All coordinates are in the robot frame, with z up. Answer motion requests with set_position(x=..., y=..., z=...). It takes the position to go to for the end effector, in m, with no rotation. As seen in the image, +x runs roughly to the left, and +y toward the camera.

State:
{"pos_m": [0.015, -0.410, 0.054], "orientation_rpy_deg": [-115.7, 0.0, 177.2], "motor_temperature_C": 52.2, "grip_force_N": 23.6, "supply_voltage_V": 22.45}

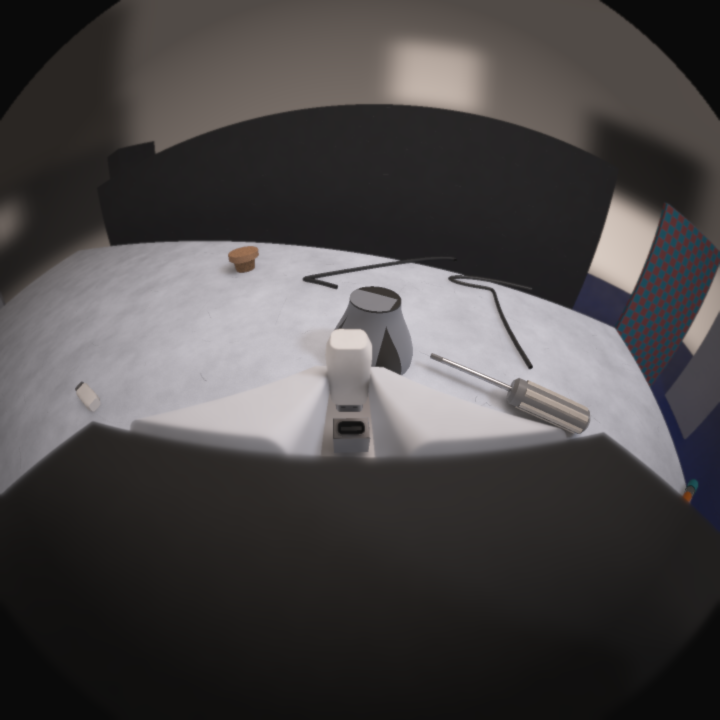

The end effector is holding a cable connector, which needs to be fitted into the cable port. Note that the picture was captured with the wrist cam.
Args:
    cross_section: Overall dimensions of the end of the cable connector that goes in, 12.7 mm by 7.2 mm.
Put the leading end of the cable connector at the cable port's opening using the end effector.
set_position(x=0.014, y=-0.404, z=0.044)
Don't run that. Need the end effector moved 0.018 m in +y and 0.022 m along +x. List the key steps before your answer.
Now at [0.015, -0.410, 0.054]
Move by [0.022, 0.018, 0.000]
x: 0.015 + 0.022 = 0.037
y: -0.410 + 0.018 = -0.392
z: 0.054 + 0.000 = 0.054
So: set_position(x=0.037, y=-0.392, z=0.054)
